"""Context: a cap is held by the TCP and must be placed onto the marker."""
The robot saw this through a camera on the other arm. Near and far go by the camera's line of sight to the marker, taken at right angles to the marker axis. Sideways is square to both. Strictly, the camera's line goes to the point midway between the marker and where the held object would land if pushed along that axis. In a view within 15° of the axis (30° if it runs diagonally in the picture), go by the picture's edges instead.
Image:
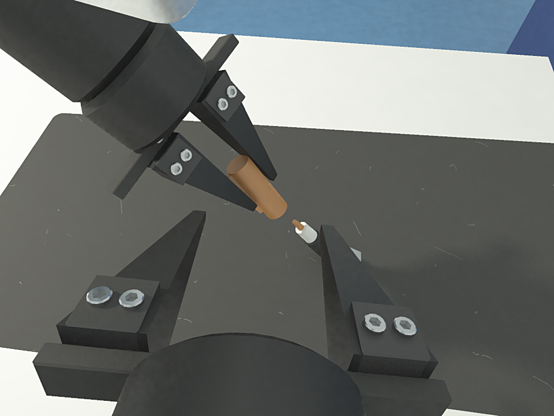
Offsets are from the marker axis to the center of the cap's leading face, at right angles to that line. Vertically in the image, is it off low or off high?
Low
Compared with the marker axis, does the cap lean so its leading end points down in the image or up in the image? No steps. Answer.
Down
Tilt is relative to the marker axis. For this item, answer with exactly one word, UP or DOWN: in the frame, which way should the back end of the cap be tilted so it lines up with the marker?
DOWN
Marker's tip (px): (294, 221)
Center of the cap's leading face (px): (277, 210)
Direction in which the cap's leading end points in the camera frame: [0.51, 0.59, 0.62]
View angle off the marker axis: 46 deg
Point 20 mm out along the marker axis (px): (278, 207)
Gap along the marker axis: 19.3 mm
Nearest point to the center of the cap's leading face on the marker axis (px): (278, 207)
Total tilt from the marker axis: 6 deg
